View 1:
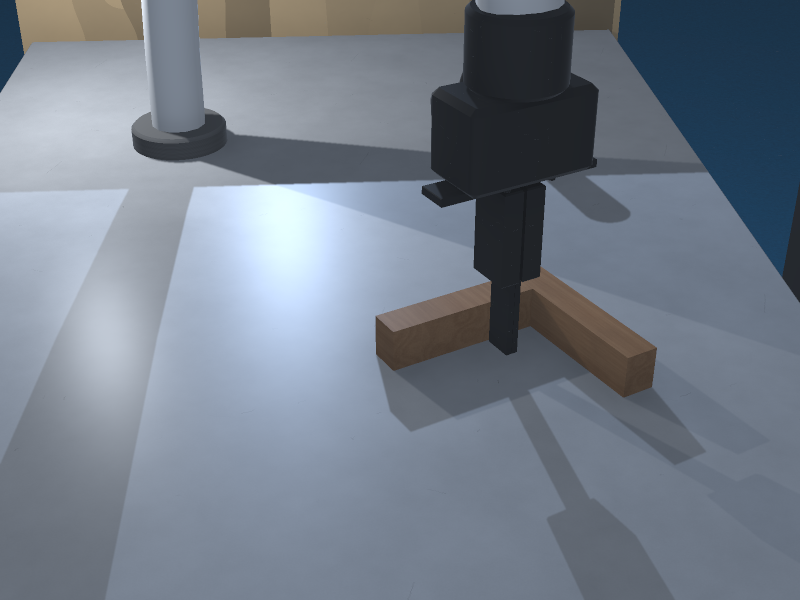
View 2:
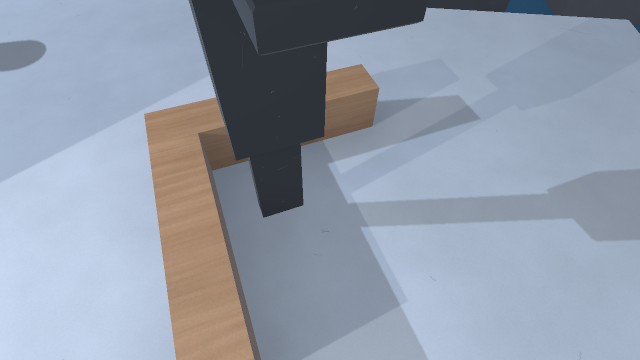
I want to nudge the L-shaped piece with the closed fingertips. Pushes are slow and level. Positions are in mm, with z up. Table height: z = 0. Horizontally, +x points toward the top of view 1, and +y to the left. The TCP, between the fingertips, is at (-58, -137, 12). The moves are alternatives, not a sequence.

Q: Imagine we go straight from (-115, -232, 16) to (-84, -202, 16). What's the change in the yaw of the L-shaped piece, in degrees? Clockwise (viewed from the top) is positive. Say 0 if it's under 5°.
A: 0

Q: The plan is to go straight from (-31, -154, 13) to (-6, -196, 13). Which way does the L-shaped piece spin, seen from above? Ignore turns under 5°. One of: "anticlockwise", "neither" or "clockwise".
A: neither

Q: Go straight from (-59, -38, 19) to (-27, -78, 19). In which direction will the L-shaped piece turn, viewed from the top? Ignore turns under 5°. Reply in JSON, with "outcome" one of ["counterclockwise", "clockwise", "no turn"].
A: {"outcome": "clockwise"}

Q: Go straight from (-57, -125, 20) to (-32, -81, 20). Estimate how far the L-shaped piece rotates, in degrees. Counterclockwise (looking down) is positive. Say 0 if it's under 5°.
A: -18

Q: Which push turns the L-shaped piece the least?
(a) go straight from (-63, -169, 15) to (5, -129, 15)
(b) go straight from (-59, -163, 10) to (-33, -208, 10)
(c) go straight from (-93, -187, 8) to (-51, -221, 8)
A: (a)

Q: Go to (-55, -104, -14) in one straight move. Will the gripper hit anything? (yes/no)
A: yes
